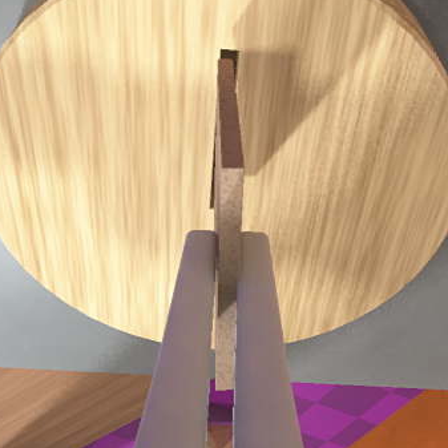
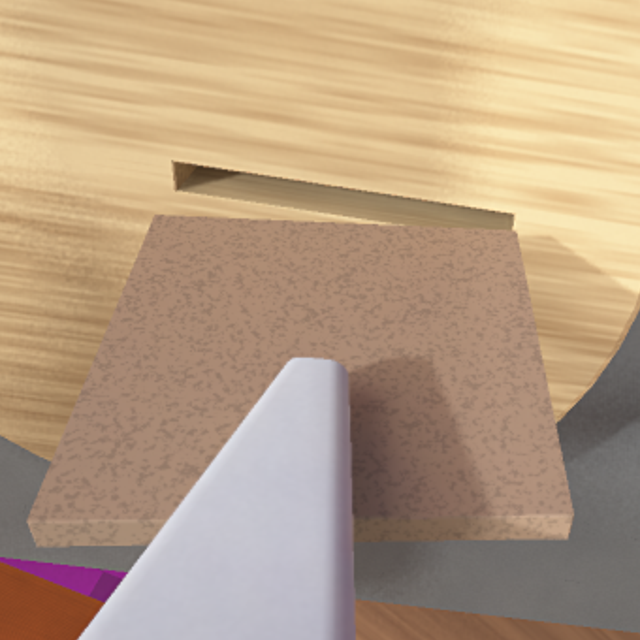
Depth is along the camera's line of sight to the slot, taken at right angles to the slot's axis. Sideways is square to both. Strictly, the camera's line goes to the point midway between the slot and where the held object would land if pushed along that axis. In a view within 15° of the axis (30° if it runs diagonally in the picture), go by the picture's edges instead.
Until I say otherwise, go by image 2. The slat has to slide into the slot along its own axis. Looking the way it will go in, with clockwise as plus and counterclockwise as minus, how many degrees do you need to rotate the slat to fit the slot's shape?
+2°
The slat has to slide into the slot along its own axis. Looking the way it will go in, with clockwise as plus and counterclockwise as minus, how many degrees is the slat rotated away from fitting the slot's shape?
-2°
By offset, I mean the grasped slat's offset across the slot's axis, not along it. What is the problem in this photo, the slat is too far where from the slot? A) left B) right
B
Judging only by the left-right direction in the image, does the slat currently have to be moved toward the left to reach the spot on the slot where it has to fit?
Yes
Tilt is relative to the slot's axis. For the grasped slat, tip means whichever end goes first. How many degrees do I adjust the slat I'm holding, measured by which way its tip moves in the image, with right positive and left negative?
9°
